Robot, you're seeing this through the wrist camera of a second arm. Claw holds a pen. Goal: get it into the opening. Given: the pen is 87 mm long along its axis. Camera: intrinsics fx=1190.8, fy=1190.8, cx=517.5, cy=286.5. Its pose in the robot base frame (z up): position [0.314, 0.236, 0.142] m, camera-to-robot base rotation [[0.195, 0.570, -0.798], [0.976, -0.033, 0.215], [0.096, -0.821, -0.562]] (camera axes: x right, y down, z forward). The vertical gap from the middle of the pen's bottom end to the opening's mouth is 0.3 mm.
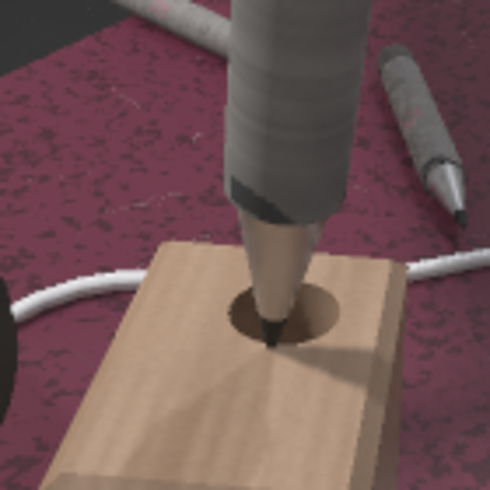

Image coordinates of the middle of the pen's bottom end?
[271, 345]
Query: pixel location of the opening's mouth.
[284, 311]
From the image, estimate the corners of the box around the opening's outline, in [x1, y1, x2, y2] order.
[228, 280, 340, 345]
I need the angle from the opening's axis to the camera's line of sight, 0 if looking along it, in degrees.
54°
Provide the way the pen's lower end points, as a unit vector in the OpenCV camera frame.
[-0.20, 0.71, 0.68]
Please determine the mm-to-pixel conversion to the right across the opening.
9.9
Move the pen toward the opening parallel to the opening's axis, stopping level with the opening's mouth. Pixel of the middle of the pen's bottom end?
[271, 347]
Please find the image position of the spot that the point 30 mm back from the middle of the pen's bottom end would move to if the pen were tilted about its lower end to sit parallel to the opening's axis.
[263, 61]
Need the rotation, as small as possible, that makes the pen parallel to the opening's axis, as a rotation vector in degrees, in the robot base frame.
[4, -10, 0]
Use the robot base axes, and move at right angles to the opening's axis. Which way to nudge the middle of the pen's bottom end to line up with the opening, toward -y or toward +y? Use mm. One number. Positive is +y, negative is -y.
1.5
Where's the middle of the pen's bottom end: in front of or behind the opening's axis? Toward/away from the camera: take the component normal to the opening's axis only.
In front
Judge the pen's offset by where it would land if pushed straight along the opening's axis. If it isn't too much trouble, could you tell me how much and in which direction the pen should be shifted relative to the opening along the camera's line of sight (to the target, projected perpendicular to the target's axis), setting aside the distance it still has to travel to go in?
5.9 mm away from the camera
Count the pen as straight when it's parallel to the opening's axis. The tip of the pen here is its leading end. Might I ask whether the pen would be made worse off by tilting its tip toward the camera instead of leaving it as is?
No
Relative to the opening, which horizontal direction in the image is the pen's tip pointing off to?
Left
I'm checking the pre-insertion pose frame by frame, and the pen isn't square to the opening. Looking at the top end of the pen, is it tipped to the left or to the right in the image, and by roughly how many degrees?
To the right, about 4°
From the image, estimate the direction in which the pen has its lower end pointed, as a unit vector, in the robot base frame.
[-0.18, -0.07, -0.98]
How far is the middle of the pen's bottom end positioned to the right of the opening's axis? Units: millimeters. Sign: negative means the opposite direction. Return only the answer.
-1.4
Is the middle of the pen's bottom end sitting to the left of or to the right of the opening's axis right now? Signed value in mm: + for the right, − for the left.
-1.4
